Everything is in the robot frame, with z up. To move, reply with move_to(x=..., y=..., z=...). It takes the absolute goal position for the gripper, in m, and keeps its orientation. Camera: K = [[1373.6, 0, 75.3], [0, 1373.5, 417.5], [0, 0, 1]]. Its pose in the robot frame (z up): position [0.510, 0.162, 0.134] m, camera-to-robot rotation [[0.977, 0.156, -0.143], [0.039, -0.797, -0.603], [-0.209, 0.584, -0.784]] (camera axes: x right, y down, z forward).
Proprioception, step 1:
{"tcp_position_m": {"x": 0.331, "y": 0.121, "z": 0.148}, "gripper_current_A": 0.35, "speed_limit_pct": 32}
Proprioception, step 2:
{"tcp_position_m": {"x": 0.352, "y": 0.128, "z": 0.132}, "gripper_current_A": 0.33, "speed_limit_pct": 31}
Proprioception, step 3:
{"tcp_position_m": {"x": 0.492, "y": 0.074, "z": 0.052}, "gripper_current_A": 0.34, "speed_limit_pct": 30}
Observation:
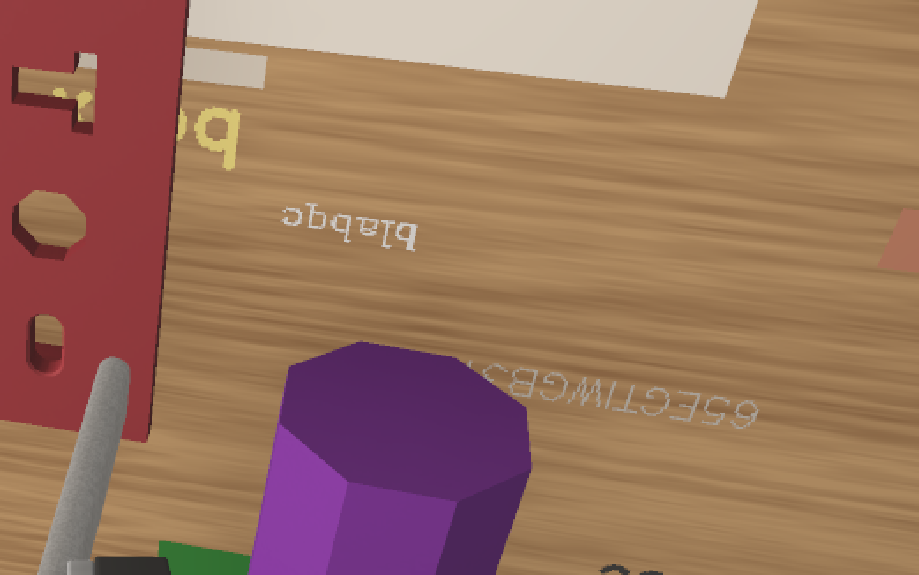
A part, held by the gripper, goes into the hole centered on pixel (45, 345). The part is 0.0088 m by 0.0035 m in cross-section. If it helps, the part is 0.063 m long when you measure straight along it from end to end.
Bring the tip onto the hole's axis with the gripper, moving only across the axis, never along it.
move_to(x=0.476, y=0.052, z=0.052)
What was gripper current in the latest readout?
0.34 A
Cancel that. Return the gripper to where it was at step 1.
move_to(x=0.331, y=0.121, z=0.148)
